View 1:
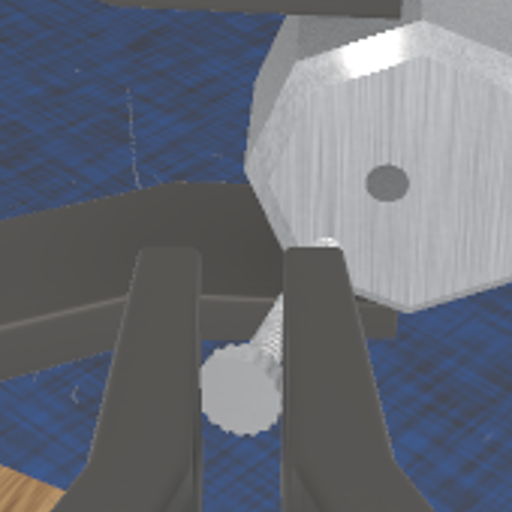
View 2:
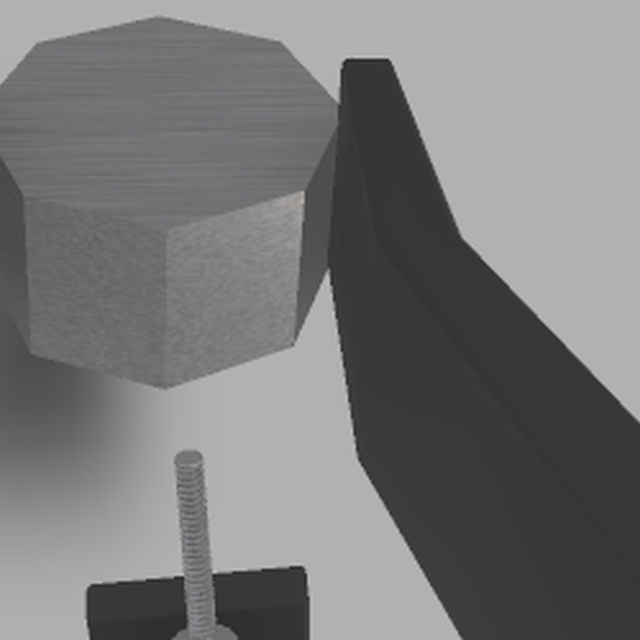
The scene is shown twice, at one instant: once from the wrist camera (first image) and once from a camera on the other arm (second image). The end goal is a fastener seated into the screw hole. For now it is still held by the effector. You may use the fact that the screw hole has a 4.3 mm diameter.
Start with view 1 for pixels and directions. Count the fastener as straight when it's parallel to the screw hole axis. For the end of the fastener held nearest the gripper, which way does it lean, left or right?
left
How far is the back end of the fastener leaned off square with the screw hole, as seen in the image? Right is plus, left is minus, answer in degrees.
-15°
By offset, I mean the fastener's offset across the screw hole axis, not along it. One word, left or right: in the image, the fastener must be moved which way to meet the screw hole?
right
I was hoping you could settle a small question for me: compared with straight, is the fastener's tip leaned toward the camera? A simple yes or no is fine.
No
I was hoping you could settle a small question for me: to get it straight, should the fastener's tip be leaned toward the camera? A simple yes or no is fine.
Yes
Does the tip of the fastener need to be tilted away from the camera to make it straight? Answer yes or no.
no
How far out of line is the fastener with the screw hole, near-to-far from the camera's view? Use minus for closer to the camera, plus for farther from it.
-3 mm
